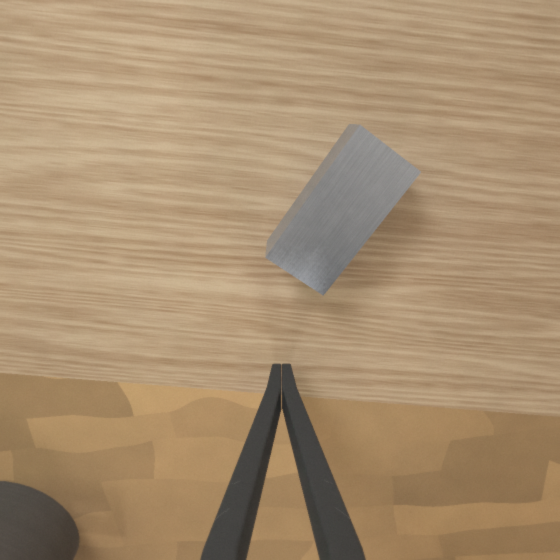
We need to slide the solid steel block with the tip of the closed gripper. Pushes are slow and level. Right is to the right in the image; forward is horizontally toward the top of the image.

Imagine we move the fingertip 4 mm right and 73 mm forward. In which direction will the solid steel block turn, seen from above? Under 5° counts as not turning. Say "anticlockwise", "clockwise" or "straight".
clockwise

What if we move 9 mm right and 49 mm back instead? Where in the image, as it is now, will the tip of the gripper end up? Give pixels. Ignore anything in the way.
(300, 460)
